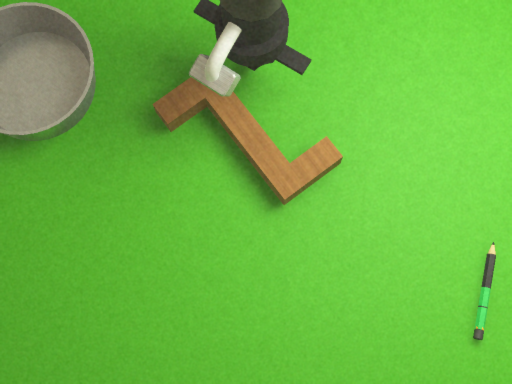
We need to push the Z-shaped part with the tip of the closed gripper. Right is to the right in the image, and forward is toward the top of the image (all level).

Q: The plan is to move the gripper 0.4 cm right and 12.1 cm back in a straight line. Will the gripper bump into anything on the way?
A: Yes
